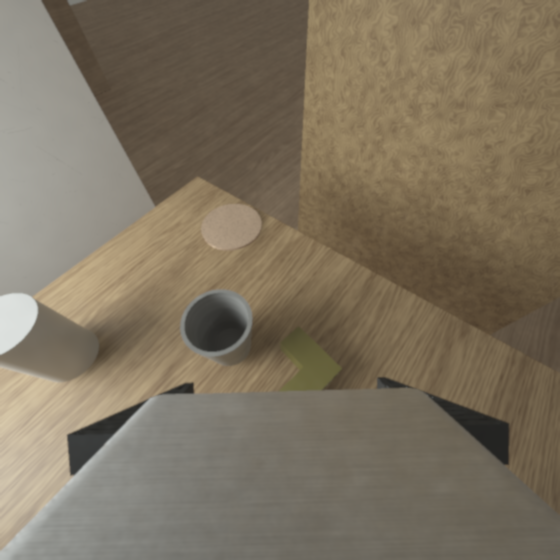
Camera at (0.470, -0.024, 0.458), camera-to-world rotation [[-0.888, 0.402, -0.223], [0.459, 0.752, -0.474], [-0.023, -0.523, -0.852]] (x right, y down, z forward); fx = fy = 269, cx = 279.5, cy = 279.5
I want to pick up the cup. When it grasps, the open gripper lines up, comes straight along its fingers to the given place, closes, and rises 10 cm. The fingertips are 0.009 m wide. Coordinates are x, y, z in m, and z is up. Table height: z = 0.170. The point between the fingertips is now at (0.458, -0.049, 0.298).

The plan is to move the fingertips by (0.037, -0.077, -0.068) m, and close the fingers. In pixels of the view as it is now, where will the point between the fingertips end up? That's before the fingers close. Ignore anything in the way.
(207, 339)

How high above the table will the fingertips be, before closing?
0.061 m

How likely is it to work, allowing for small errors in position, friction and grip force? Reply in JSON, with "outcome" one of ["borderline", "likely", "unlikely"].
{"outcome": "likely"}
